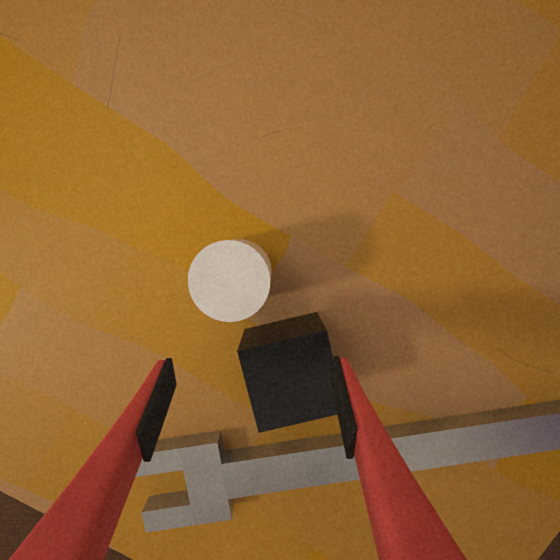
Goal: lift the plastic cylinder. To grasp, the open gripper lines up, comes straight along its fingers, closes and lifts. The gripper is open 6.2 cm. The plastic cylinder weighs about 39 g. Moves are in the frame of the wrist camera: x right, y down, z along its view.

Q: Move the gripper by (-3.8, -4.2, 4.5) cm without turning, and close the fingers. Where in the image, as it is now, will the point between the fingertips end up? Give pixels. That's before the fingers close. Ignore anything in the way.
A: (186, 267)

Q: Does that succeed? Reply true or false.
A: false

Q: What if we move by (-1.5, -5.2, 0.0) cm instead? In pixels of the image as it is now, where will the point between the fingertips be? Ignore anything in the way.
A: (215, 238)

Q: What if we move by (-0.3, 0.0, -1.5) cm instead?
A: (242, 380)

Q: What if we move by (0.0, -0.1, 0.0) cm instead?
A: (253, 366)

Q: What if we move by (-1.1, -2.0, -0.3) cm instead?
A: (224, 319)

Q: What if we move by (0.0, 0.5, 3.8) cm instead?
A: (259, 361)

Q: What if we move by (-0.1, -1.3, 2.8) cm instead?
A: (255, 326)

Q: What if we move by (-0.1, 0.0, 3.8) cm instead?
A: (257, 350)
